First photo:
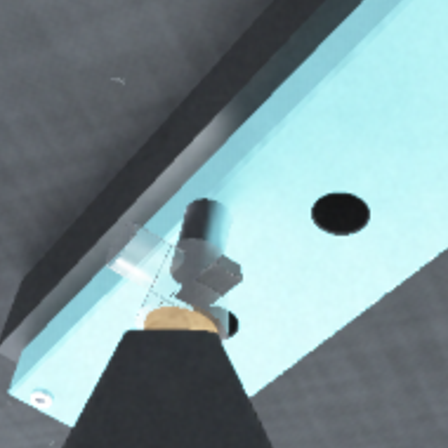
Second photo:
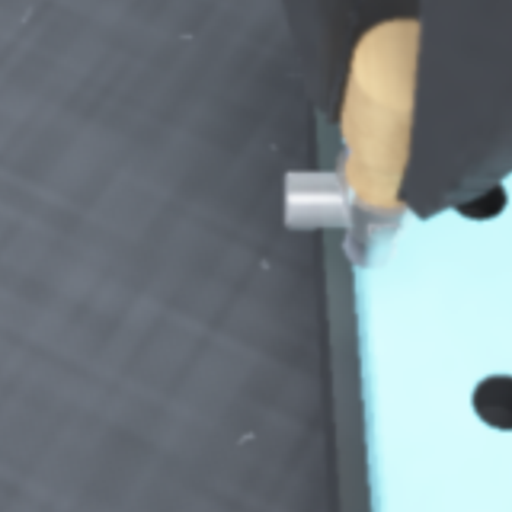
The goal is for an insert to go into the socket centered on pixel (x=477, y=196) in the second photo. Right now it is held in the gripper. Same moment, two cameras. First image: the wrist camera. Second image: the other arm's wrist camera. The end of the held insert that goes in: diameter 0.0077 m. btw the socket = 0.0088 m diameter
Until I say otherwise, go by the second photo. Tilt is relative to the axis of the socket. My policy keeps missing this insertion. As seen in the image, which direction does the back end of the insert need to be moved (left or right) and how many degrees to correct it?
Left, 2 degrees
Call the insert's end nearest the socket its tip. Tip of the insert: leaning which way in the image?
Left
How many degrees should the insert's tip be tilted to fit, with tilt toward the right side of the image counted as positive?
2°
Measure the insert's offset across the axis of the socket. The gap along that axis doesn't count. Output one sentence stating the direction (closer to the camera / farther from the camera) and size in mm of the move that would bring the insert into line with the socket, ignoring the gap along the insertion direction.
Move it 15.4 mm farther from the camera.
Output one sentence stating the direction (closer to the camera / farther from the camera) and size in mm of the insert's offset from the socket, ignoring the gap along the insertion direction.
The insert is 15.4 mm closer to the camera.
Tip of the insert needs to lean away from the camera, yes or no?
No
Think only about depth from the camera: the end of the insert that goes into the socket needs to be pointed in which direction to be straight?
Toward the camera
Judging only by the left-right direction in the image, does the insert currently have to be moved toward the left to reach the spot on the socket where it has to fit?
No
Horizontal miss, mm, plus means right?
-14.4 mm
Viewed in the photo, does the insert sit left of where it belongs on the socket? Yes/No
Yes
